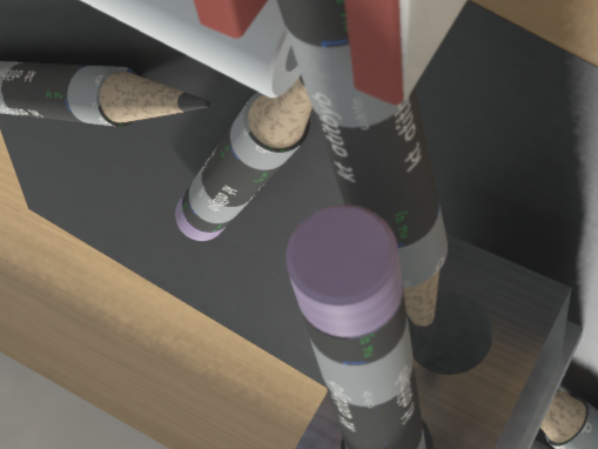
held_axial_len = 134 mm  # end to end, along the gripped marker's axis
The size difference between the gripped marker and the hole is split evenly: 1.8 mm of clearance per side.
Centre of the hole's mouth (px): [448, 332]
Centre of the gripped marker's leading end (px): [427, 335]
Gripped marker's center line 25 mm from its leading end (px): [413, 281]
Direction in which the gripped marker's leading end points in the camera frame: [0.21, 0.60, 0.77]
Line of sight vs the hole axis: 23 deg
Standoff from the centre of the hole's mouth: 8.9 mm
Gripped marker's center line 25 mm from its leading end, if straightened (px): [422, 287]
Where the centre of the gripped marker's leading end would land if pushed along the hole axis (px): [429, 350]

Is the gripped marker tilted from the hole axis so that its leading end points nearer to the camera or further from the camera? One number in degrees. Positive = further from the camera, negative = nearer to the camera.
-3

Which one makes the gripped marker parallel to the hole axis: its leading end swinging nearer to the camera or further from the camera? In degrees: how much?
3 deg further

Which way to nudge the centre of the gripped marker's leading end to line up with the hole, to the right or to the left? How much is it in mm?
4.6 mm right

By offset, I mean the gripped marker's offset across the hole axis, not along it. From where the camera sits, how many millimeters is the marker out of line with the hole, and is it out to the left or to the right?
4.6 mm, to the left

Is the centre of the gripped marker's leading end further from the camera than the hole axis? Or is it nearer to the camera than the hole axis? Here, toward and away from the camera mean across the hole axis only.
Nearer

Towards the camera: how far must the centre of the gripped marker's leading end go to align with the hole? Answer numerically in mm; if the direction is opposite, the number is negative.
-4.2

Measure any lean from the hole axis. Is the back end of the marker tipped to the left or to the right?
left

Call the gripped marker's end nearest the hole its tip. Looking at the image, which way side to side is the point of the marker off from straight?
Right
